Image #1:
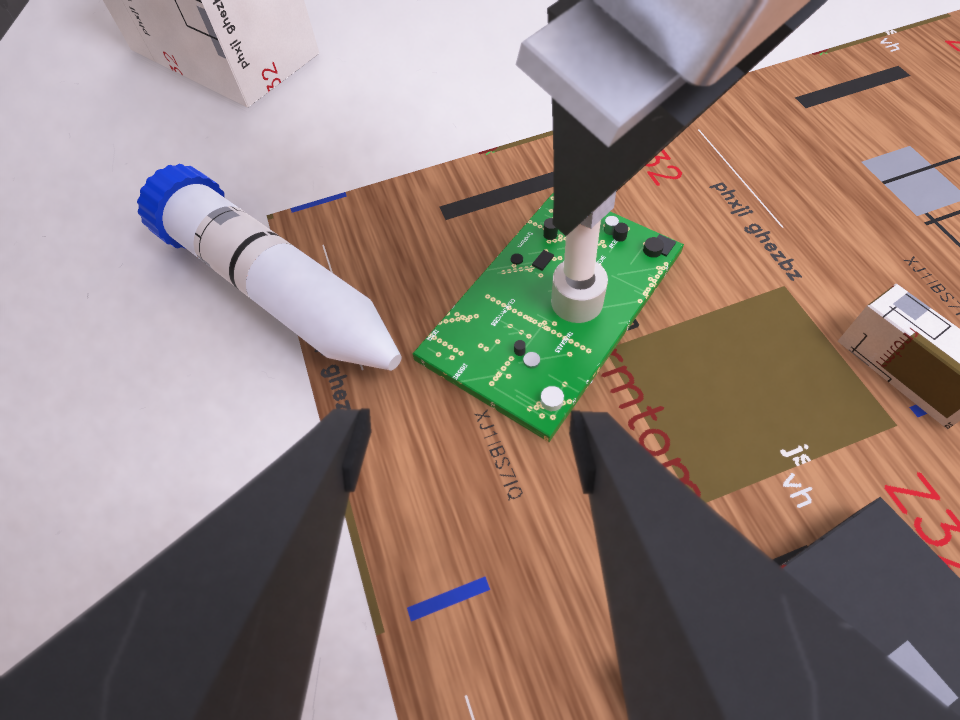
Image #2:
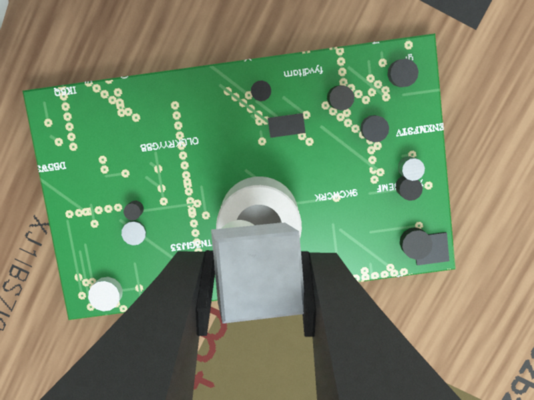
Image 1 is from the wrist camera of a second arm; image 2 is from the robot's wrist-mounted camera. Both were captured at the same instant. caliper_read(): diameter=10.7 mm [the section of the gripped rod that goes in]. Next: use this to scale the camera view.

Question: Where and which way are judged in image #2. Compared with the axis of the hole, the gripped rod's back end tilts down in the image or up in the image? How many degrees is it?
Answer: up, 7°

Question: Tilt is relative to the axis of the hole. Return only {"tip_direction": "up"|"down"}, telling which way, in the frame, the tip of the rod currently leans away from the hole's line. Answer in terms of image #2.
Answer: {"tip_direction": "down"}

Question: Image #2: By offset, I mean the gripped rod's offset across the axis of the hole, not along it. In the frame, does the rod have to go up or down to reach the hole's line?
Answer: It has to go up in the frame.

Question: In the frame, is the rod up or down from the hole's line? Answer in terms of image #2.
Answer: It's down from the line in the frame.

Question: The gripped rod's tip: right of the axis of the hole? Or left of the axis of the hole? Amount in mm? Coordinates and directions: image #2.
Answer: left, 4.2 mm

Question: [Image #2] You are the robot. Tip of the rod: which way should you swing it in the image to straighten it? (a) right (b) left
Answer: a

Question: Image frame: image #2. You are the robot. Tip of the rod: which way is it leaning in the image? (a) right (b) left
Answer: b
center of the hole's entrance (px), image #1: (580, 277)
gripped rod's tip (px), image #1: (578, 270)
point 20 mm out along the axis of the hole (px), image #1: (585, 240)
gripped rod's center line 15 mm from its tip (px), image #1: (582, 235)
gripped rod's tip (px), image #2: (239, 244)
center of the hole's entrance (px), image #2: (258, 227)
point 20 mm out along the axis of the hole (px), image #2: (258, 249)
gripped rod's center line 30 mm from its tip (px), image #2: (254, 267)
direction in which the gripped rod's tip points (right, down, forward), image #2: [-0.13, -0.06, 0.99]
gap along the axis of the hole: 9.4 mm
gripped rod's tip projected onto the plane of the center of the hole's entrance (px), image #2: (240, 234)
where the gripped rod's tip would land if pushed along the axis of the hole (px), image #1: (576, 287)

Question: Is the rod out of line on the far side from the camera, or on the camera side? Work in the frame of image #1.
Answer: On the camera side, 4.4 mm.

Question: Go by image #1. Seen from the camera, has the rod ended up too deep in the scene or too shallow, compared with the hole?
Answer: Too shallow
